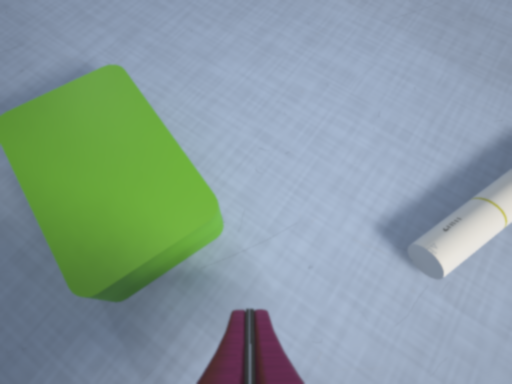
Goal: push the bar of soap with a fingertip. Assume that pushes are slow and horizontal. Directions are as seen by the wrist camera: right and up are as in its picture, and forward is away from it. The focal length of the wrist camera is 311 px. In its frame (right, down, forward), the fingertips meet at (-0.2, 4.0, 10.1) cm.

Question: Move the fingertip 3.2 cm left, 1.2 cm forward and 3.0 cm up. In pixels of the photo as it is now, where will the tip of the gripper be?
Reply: (161, 219)

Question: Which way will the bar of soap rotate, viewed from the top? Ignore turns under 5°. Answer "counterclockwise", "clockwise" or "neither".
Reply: neither

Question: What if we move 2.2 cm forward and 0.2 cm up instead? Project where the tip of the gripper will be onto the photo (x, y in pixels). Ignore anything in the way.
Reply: (250, 287)

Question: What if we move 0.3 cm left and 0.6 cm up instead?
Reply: (241, 297)

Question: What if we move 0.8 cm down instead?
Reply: (250, 340)
